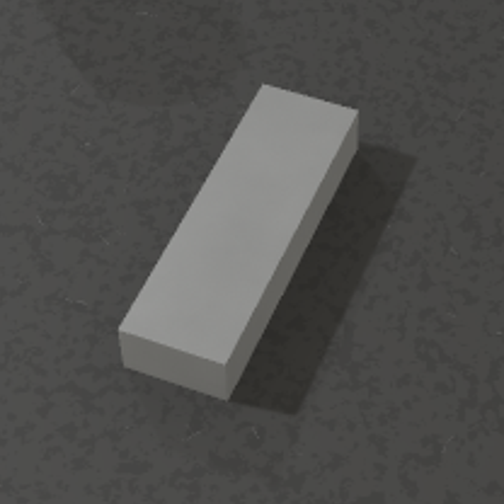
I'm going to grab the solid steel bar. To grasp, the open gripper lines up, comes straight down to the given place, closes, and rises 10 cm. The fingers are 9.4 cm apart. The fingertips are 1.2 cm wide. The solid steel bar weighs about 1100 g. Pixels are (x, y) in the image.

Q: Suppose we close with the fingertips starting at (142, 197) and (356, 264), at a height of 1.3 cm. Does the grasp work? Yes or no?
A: Yes
